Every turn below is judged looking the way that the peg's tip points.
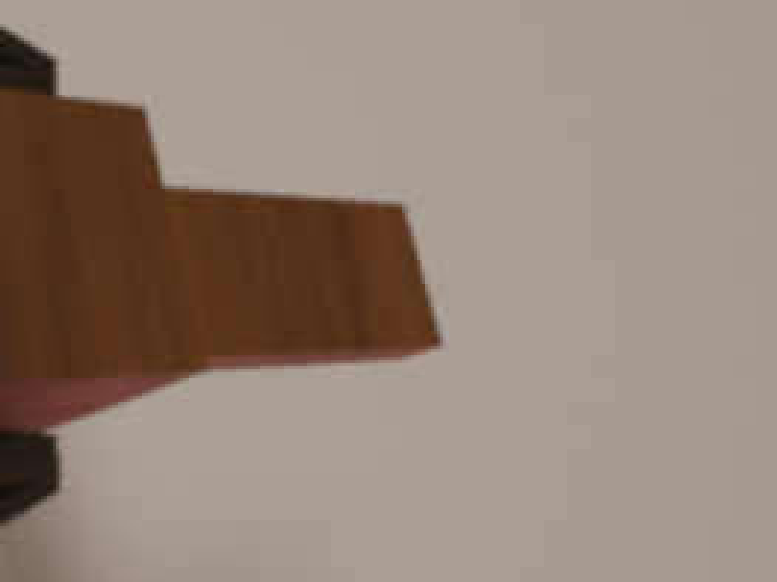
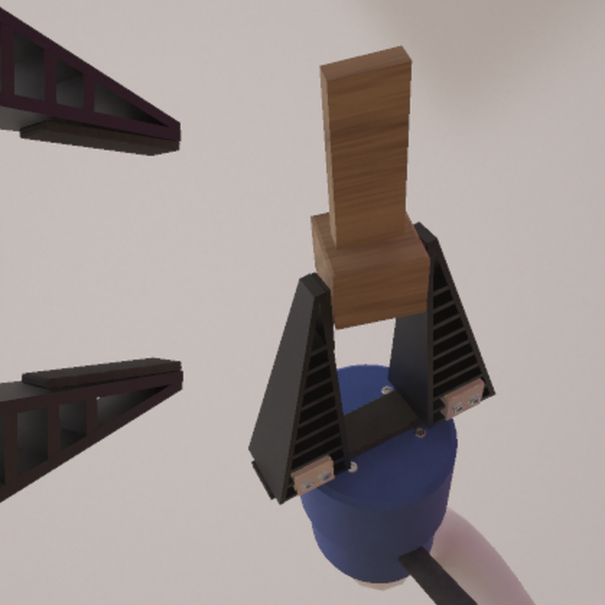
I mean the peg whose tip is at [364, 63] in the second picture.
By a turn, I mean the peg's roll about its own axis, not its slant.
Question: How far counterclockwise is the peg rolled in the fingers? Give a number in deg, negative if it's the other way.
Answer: 17
